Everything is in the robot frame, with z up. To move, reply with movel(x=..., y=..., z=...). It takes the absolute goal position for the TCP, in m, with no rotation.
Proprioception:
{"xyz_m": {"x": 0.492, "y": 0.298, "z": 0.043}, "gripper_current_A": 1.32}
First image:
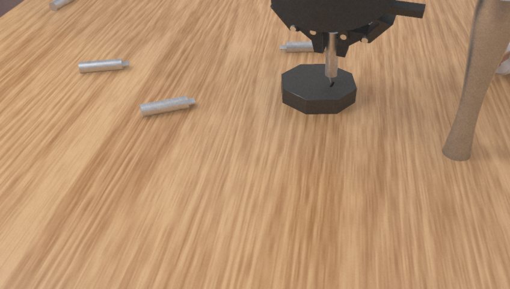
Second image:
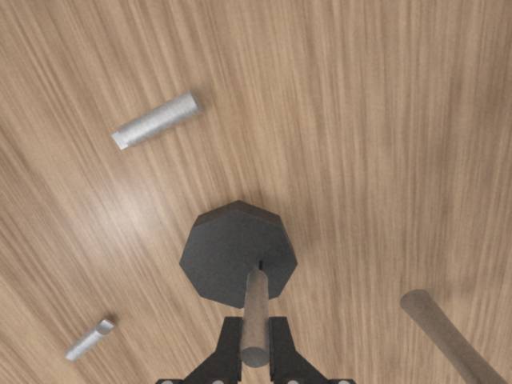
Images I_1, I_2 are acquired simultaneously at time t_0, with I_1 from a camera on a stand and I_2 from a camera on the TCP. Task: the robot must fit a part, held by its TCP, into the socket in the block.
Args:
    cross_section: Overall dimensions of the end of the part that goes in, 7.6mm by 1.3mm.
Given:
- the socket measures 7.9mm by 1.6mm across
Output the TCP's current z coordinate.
0.043
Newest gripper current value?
1.32 A
